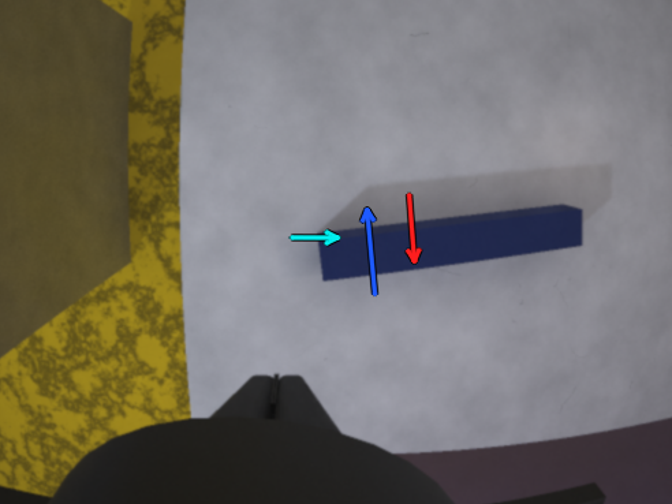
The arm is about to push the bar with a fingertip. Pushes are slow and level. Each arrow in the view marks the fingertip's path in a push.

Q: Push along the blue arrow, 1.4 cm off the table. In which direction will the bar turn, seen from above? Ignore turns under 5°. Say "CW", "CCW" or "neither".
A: CW
